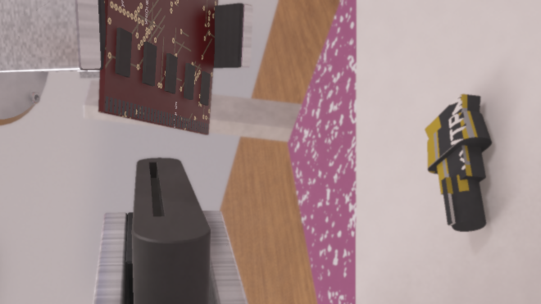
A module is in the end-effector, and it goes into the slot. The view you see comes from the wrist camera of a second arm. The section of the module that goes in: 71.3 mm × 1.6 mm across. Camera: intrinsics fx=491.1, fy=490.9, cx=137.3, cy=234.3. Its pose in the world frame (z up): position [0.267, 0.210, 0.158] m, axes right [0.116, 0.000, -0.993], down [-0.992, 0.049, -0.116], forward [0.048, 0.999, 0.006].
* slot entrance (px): (155, 182)
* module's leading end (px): (164, 126)
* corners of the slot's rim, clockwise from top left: (149, 162), (156, 162), (164, 215), (153, 215)
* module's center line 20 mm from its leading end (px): (168, 58)
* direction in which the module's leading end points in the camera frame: [-0.05, 0.99, 0.14]
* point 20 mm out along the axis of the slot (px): (154, 114)
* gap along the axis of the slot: 16 mm
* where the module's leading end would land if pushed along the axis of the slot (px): (164, 177)
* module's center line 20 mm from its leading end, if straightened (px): (164, 56)

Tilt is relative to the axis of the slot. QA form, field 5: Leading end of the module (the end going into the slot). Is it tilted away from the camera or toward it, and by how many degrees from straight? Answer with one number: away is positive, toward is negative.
-10.4°

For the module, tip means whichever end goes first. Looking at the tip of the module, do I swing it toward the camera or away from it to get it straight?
Away

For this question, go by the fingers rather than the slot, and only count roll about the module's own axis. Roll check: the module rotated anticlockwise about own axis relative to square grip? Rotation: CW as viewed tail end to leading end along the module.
yes

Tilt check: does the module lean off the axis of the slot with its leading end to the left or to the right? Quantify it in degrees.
left, 3.9°

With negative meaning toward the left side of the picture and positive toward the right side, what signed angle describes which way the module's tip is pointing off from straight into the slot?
-3.9°

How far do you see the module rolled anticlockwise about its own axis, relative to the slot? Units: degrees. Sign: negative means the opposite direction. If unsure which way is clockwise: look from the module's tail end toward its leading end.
-28.6

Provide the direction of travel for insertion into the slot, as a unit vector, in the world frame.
[-0.92, 0.36, -0.13]

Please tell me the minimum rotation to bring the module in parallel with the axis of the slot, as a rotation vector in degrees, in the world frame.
[0, -4, -10]

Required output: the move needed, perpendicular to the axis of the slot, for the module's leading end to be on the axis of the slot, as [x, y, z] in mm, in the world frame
[-3.1, -7.0, 3.0]

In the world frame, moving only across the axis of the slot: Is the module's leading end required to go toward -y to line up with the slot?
yes

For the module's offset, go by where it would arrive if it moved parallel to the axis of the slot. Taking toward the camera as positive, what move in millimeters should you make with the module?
8 mm

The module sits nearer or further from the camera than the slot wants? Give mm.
Further, 8 mm.

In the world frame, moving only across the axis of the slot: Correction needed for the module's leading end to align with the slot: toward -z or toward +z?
+z
